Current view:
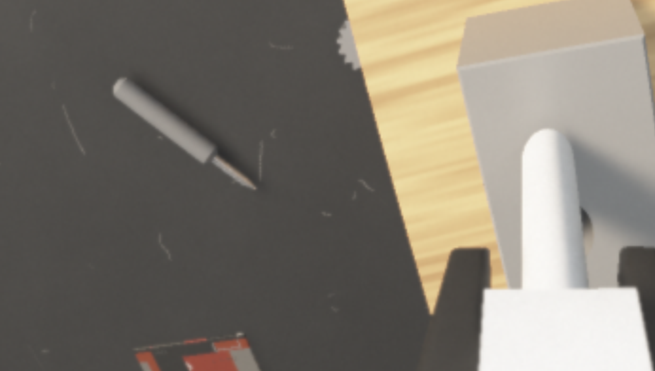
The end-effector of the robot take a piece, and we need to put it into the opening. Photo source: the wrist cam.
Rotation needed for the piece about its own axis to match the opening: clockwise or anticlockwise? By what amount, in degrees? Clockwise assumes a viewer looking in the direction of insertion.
10.8° anticlockwise
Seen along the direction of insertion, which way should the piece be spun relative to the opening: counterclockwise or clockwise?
It should be spun counterclockwise.
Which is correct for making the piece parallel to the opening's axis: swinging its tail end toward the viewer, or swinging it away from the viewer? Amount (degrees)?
0.3° toward
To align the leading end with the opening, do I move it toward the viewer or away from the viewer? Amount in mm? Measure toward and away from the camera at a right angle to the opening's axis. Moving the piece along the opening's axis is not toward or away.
15.1 mm away
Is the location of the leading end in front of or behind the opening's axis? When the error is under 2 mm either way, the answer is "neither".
In front
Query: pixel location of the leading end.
(548, 162)
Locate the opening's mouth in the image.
(567, 233)
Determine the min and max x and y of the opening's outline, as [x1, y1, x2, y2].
[540, 201, 593, 263]
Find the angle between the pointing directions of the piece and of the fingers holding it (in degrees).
9.9
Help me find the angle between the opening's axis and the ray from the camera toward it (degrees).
29.6
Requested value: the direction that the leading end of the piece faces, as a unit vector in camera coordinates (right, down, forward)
[0.00, -0.45, 0.89]
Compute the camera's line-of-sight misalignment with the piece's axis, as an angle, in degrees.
25.4
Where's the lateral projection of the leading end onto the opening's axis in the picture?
(567, 237)
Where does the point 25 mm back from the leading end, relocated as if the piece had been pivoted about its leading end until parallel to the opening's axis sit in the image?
(552, 234)
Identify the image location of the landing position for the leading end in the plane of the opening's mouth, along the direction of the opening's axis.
(547, 159)
